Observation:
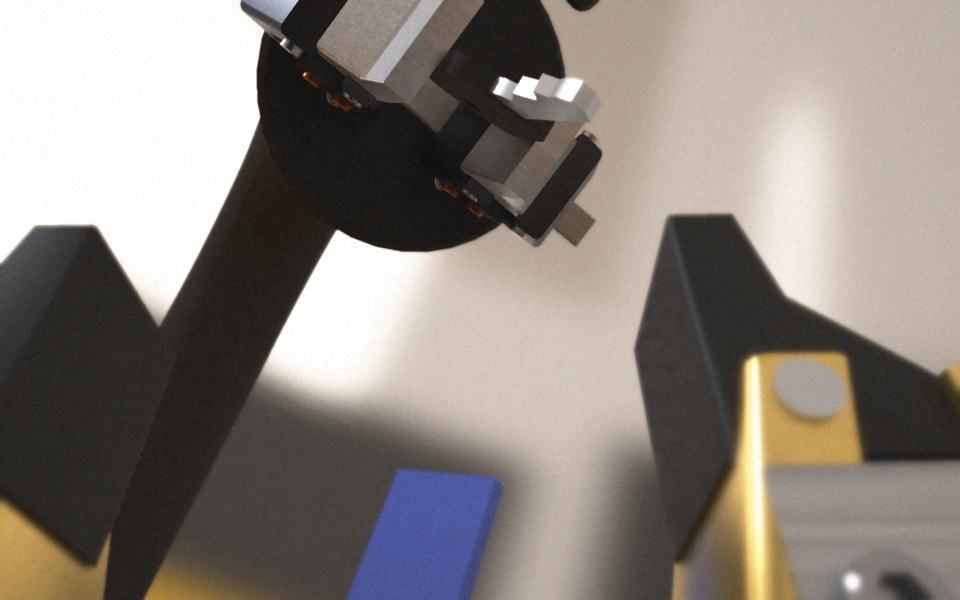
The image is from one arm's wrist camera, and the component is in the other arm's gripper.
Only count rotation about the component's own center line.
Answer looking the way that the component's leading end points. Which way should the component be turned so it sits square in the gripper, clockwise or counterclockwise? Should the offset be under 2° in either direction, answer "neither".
counterclockwise

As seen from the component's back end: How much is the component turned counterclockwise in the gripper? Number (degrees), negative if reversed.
-6
